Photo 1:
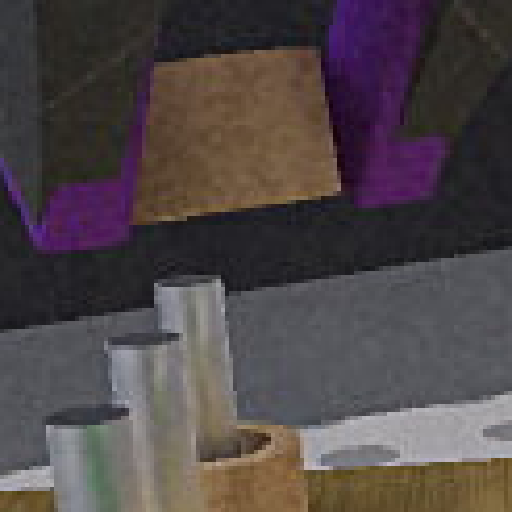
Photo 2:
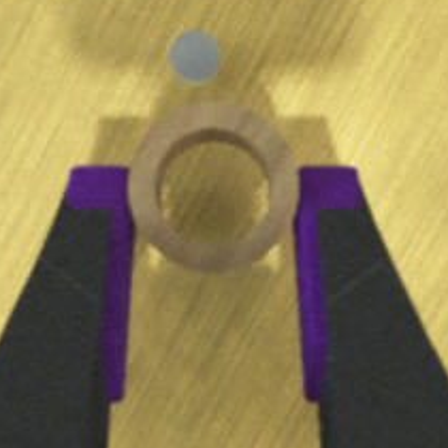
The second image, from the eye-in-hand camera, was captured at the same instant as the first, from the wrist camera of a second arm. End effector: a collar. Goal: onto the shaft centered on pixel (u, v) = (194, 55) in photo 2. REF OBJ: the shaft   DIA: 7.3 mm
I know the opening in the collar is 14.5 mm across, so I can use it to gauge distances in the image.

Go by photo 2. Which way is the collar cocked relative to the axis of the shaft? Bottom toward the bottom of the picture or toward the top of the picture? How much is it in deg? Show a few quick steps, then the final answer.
Bottom at (214, 195)
10 mm back along its center line: (213, 188)
If it were straight, that would be at (214, 201)
The difference has a component of 12.4 px toward the top of the picture
At about 7.93 px/mm, that's 12.4 / 7.93 = 1.6 mm
Its top leans asin(1.6 / 10) = 9° that way, so its bottom points toward the bottom of the picture
Final answer: down, 9°
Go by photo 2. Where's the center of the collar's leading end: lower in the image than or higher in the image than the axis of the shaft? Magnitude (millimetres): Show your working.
Bottom at (214, 195), shaft at (194, 55)
Gap along the axis ≈ 14.5 mm
Pushed straight on, it lands at (214, 189)
Its miss has a component of 133.2 px toward the bottom of the picture
Scale that way ≈ 6.89 px/mm
Offset = 133.2 / 6.89 = 19.3 mm
Final answer: lower, 19.3 mm
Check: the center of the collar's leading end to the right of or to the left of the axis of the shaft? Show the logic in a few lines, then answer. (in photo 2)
Bottom at (214, 195), shaft at (194, 55)
Gap along the axis ≈ 14.5 mm
Pushed straight on, it lands at (214, 189)
Its miss has a component of 19.6 px to the right
Scale that way ≈ 6.85 px/mm
Offset = 19.6 / 6.85 = 2.9 mm
Final answer: right
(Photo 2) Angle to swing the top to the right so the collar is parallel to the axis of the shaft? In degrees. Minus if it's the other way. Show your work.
Bottom at (214, 195)
10 mm back along its center line: (213, 188)
If it were straight, that would be at (214, 201)
The difference has a component of 0.9 px to the left
At about 7.94 px/mm, that's 0.9 / 7.94 = 0.1 mm
Its top leans asin(0.1 / 10) = 1° that way, so its bottom points to the right
Final answer: 1
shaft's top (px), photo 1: (144, 339)
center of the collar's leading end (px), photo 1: (225, 210)
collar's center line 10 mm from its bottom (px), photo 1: (205, 97)
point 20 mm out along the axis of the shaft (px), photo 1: (117, 134)
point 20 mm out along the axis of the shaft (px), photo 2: (192, 47)
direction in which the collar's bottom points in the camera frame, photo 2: [0.01, 0.05, 1.00]
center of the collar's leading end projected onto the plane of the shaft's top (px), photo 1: (244, 367)
